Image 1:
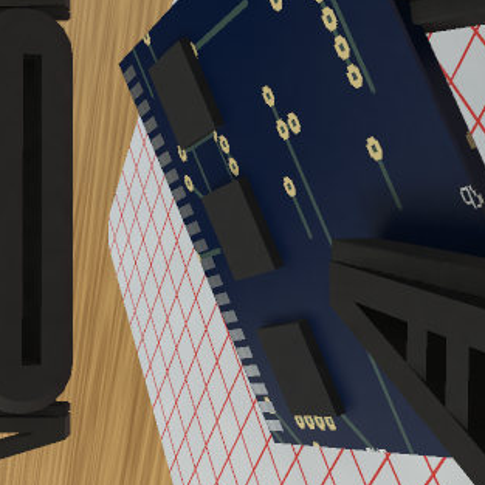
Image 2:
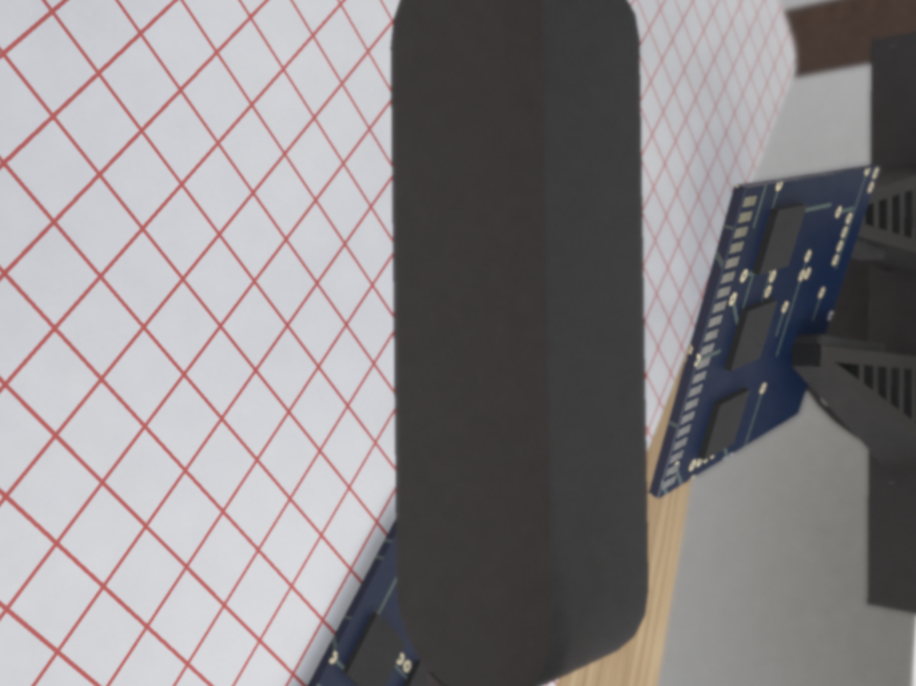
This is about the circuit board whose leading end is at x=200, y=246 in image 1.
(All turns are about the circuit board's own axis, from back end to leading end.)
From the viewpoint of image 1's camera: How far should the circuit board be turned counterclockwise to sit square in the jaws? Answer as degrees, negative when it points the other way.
-20
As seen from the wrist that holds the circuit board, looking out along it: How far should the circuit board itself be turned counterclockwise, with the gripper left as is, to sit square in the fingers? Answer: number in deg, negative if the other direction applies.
-20
